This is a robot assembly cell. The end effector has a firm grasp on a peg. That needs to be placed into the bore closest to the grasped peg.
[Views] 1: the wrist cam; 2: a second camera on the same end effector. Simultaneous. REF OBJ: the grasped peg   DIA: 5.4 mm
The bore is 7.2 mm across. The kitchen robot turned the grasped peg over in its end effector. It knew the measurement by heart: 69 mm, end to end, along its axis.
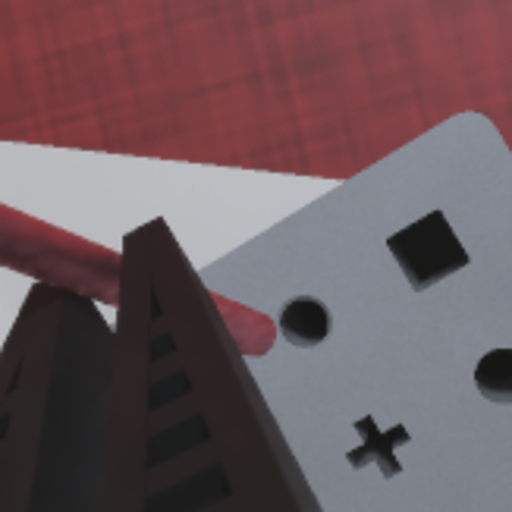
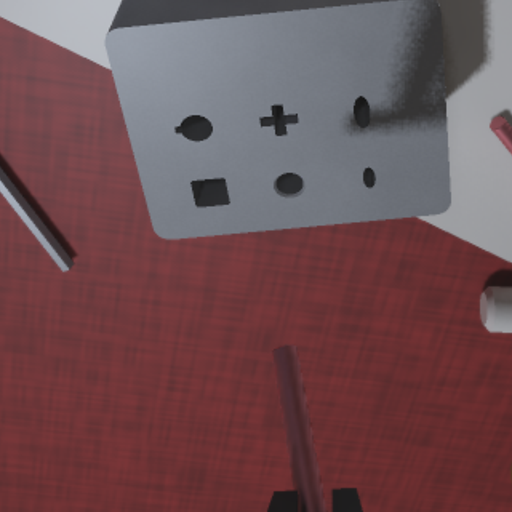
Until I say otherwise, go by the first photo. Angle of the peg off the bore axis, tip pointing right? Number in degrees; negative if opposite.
20.4
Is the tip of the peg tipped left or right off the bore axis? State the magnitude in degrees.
20.4° right
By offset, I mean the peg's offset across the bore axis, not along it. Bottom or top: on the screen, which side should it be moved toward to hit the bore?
bottom
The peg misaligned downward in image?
No
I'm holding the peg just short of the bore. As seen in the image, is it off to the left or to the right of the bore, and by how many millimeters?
To the left, 1.3 mm
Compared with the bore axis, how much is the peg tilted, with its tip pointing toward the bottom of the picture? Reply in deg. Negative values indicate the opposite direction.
14.7
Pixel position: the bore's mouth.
[304, 323]
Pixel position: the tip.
[257, 335]
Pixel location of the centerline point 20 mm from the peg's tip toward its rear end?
[172, 301]
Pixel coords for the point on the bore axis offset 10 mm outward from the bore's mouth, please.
[297, 329]
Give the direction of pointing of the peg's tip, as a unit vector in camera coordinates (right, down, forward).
[0.53, 0.19, 0.83]
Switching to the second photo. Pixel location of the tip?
[284, 348]
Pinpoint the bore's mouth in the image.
[289, 185]
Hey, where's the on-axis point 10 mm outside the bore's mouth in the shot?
[288, 213]
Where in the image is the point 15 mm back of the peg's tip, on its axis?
[298, 429]
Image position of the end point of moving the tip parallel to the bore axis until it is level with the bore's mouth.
[290, 193]
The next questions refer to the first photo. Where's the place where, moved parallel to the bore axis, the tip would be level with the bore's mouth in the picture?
[295, 307]
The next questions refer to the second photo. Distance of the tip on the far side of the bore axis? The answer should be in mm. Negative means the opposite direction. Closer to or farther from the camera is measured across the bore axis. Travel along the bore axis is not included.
2.7
